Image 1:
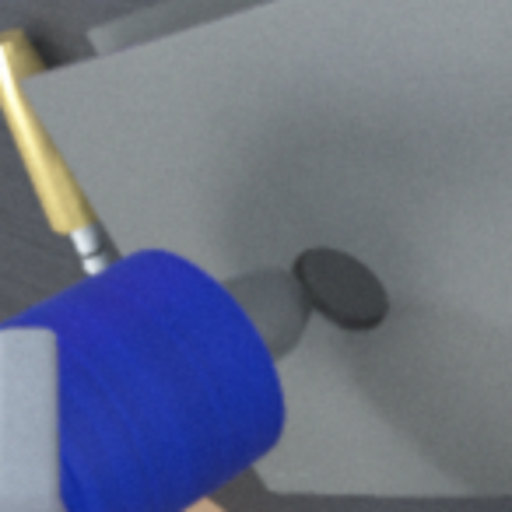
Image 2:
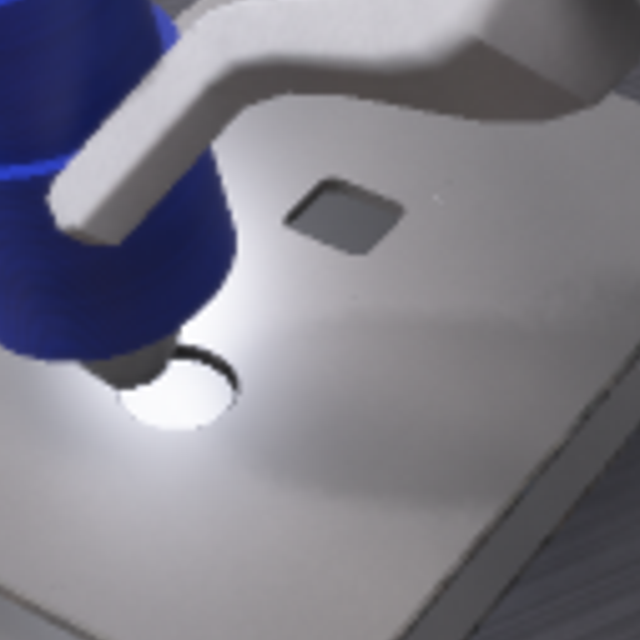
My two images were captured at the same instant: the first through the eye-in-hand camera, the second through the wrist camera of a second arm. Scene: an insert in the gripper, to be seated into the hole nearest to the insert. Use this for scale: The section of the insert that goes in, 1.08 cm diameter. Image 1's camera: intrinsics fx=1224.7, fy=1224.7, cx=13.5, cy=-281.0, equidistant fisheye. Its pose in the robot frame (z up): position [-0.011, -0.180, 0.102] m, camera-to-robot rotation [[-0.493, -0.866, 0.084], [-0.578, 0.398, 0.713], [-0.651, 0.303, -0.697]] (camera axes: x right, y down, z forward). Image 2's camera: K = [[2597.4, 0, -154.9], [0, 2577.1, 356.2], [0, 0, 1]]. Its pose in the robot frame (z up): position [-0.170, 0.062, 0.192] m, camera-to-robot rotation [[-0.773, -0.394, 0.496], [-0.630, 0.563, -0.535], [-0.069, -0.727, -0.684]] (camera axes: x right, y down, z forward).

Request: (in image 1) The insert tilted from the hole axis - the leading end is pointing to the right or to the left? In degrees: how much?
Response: 13.6° right
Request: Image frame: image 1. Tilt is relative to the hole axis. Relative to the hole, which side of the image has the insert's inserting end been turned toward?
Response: Right
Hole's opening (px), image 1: (339, 290)
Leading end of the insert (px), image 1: (287, 296)
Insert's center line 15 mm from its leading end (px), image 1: (183, 363)
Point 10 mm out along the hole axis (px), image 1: (291, 349)
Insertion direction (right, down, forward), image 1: [0.65, -0.30, 0.70]
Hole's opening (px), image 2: (176, 385)
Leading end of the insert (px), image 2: (134, 362)
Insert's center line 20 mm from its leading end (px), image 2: (83, 212)
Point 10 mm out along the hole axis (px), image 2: (178, 309)
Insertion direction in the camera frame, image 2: [0.07, 0.73, 0.68]
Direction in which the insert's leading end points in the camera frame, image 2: [0.30, 0.69, 0.66]
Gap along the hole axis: 4 mm
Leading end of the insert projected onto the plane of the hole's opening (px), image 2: (134, 392)
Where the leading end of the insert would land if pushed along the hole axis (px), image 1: (306, 273)
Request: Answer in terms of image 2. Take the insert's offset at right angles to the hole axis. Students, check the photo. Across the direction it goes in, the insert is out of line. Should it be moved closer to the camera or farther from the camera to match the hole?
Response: Farther
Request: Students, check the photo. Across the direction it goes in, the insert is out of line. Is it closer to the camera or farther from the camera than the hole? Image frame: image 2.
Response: Closer
